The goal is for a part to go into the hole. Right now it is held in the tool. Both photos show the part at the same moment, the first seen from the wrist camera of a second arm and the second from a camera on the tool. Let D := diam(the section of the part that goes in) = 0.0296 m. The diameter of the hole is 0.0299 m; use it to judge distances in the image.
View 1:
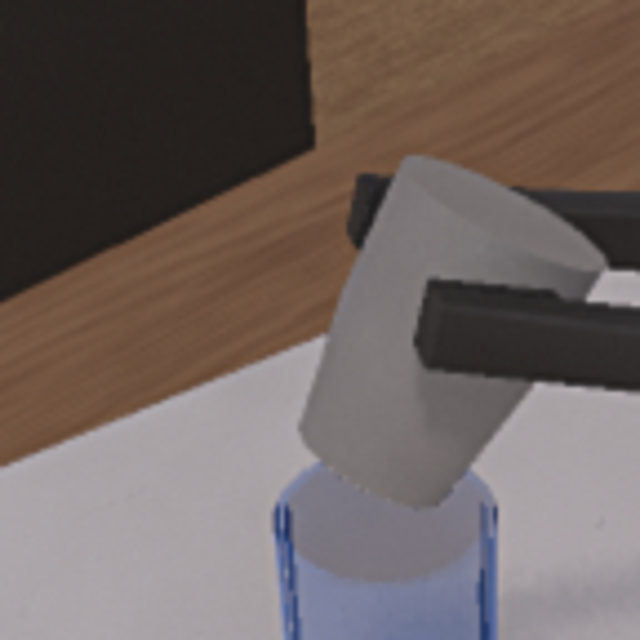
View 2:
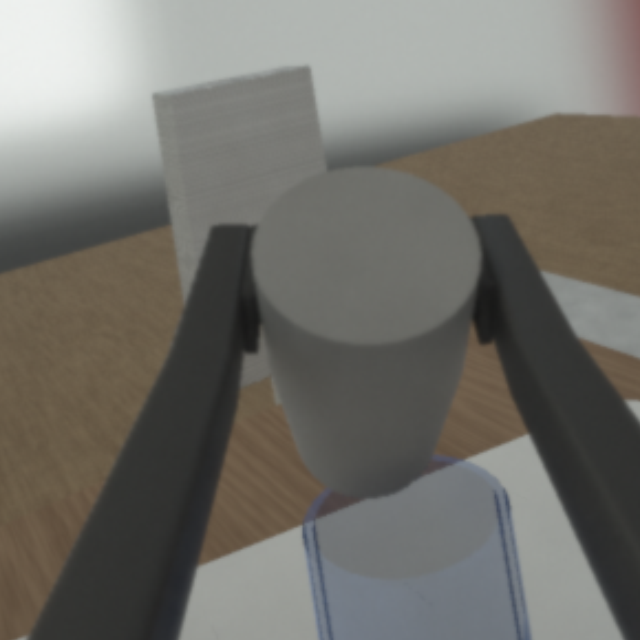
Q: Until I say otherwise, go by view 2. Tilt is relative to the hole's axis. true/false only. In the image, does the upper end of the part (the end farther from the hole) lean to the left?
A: false

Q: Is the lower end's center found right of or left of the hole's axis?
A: left

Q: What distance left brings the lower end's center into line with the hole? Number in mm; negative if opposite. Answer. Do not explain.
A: -4

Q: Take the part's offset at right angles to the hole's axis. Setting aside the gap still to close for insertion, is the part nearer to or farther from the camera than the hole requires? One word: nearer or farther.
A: farther

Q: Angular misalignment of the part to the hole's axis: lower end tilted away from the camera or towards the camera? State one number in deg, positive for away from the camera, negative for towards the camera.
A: 32

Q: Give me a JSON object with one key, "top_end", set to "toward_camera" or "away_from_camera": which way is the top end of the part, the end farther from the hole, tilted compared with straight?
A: {"top_end": "toward_camera"}
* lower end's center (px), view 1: (371, 461)
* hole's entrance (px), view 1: (384, 514)
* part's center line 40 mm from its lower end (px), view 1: (501, 218)
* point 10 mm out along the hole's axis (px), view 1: (381, 460)
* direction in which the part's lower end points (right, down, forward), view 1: [-0.44, 0.86, 0.26]
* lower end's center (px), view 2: (365, 425)
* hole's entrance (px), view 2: (405, 513)
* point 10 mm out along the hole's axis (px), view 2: (395, 449)
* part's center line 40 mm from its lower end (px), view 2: (365, 250)
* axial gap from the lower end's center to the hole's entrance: 13 mm
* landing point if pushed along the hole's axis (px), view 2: (378, 508)
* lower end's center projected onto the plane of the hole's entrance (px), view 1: (376, 534)

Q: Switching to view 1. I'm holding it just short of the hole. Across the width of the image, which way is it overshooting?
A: To the left.
